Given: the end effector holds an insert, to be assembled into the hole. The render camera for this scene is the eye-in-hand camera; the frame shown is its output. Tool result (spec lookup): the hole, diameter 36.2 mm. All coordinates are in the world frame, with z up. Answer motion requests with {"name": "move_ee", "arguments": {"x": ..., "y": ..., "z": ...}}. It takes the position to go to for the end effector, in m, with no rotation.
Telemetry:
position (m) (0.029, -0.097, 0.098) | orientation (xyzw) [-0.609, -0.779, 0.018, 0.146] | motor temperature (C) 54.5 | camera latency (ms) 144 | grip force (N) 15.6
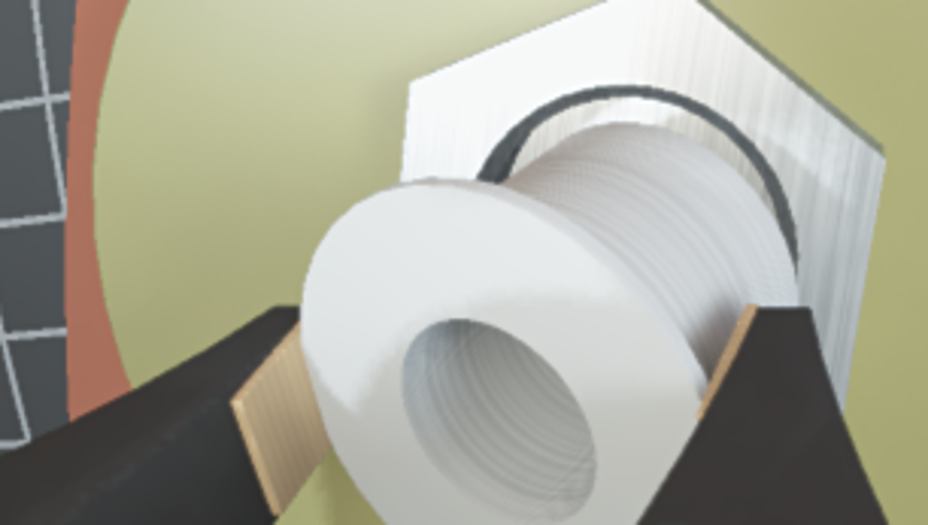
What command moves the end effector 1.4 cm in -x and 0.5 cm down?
{"name": "move_ee", "arguments": {"x": 0.015, "y": -0.097, "z": 0.093}}
